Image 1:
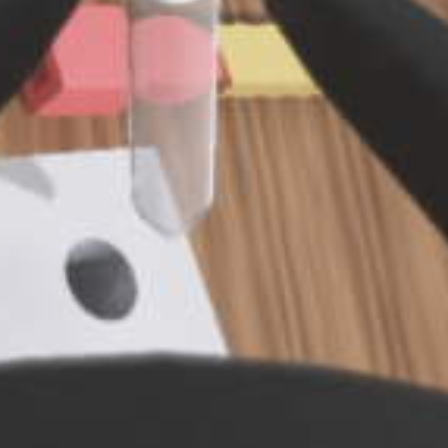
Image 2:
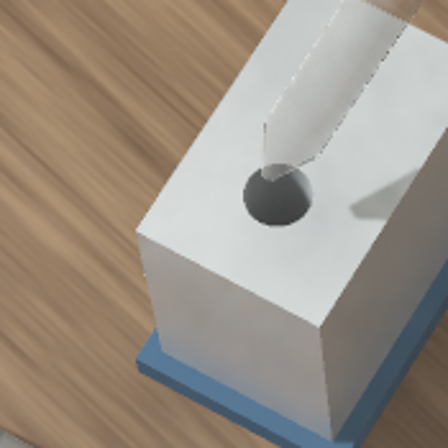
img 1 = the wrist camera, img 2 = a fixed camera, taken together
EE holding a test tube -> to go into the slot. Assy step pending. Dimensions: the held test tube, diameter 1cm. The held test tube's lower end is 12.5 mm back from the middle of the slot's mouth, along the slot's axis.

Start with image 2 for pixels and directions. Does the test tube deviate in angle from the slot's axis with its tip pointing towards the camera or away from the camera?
towards
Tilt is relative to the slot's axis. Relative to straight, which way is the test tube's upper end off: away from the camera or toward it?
Its upper end is off away from the camera.
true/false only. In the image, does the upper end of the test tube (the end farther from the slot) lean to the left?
false
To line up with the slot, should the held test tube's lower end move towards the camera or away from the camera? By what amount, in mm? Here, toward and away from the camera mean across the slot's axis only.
2.5 mm away
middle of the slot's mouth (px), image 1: [101, 279]
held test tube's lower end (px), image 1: [171, 232]
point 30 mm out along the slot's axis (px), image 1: [240, 176]
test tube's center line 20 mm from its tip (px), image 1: [171, 140]
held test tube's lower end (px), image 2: [267, 174]
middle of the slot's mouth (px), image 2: [278, 195]
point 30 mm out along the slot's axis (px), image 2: [266, 107]
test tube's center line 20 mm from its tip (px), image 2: [324, 89]
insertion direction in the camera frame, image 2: [0.03, 0.35, 0.94]
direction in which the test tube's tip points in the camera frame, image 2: [-0.45, 0.59, 0.67]
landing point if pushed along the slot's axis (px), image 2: [272, 209]
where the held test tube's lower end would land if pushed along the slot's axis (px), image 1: [116, 272]
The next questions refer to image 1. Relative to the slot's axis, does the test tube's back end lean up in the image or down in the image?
up
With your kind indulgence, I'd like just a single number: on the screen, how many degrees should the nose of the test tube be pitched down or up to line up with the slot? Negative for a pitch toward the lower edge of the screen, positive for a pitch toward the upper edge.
+25.2°
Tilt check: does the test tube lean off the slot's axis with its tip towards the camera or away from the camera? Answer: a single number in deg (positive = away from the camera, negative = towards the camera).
25.0
